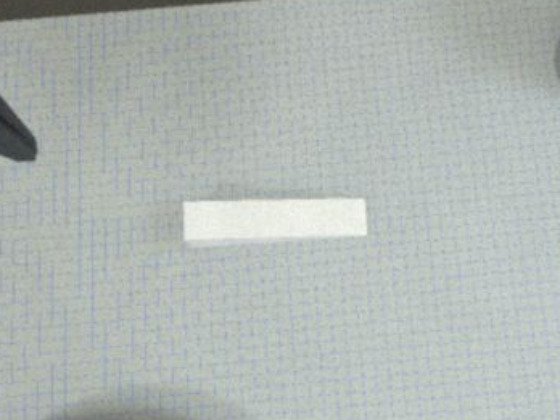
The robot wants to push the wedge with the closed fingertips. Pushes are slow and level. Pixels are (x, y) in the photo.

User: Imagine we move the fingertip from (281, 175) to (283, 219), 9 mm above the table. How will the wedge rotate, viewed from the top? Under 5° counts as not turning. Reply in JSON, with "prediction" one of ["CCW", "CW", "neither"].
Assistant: {"prediction": "CW"}
